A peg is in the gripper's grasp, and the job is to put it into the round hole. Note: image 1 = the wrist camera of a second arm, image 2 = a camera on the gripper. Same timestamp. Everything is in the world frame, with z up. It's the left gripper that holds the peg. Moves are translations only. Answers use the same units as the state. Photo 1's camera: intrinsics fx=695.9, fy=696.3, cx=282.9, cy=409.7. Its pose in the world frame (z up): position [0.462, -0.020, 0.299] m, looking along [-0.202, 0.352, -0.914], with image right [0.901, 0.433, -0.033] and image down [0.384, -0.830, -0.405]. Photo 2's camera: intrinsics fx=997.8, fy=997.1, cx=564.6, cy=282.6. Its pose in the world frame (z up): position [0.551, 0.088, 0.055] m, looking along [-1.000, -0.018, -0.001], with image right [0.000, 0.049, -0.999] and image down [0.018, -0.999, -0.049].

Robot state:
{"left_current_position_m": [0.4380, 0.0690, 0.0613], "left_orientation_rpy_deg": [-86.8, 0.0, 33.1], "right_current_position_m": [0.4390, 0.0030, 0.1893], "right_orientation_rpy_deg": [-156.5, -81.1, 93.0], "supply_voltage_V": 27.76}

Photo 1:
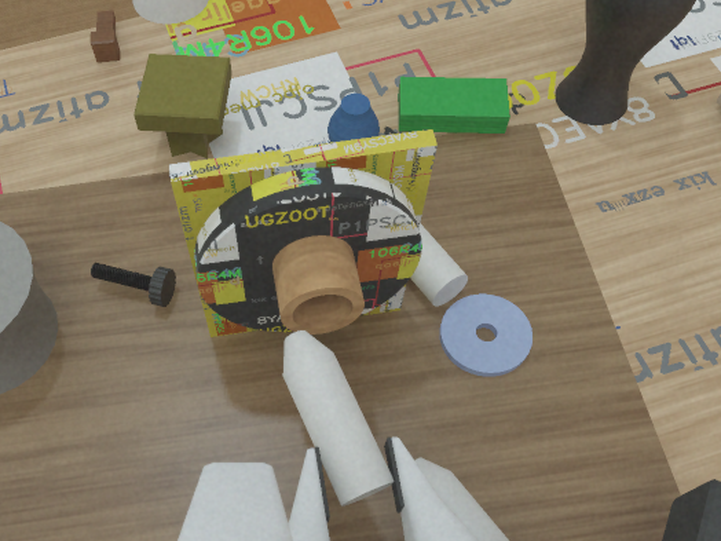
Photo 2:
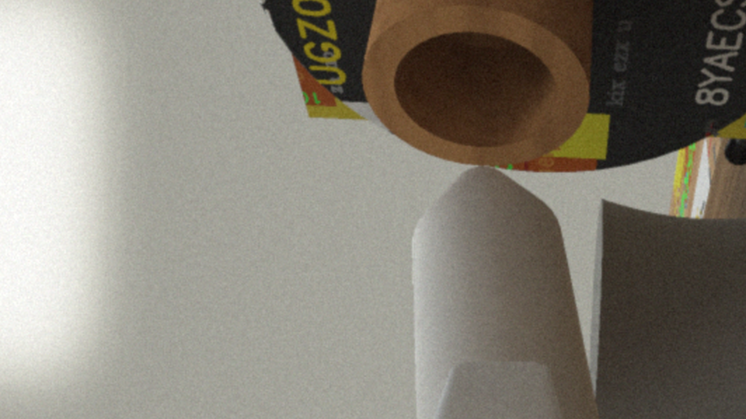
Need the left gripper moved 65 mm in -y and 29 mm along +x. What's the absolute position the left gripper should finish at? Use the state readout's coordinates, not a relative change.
[0.4670, 0.0040, 0.0613]
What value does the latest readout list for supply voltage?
27.76 V
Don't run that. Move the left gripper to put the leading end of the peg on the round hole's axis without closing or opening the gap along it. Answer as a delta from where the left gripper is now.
[0.0099, 0.0067, 0.0010]
